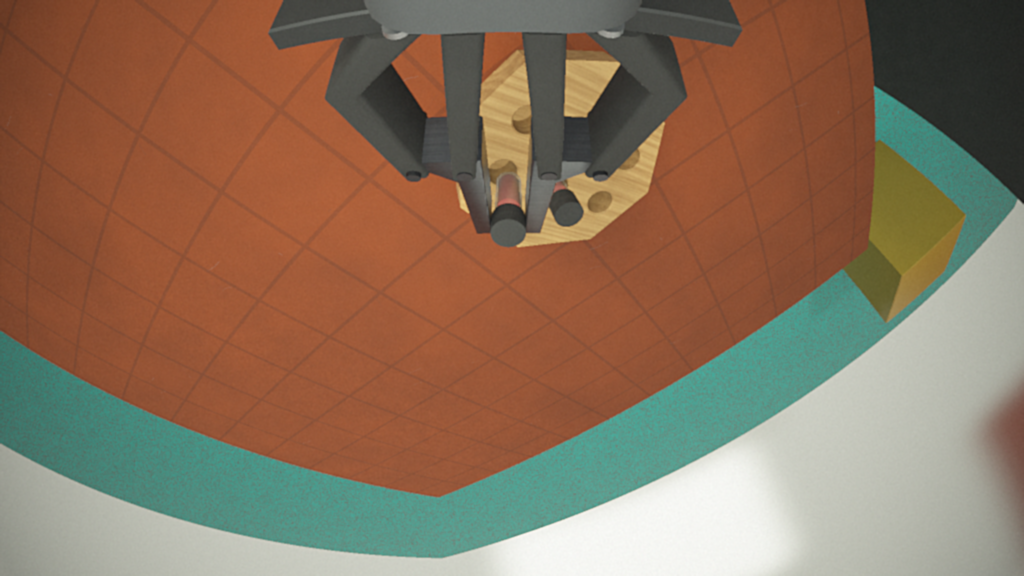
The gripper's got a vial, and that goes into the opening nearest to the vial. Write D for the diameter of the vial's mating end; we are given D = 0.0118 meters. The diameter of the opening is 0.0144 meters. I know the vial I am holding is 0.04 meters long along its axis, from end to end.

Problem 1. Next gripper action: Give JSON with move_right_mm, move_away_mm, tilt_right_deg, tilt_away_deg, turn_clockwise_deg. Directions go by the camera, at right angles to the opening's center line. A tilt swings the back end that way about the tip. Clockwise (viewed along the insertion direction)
{"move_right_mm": -1.1, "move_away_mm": -4.4, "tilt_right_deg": 12, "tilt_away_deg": 4, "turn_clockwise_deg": 0}

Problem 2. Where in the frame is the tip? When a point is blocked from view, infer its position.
(508, 181)

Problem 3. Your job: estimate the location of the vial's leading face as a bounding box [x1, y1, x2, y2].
[497, 171, 519, 190]

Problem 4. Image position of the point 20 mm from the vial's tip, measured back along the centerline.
(508, 205)

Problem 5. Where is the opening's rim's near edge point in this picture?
(498, 161)

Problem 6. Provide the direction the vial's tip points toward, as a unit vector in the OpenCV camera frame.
[0.00, -0.72, 0.70]

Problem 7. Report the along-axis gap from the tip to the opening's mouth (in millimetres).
1

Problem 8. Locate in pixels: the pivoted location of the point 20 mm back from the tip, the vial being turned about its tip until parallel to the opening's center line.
(518, 204)

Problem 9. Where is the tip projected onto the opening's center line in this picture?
(503, 175)

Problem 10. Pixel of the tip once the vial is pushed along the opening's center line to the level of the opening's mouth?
(508, 180)
